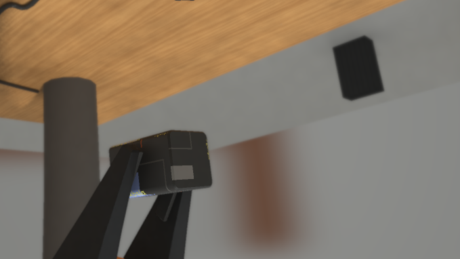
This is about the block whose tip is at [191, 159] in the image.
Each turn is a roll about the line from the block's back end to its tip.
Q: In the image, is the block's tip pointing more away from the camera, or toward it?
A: toward
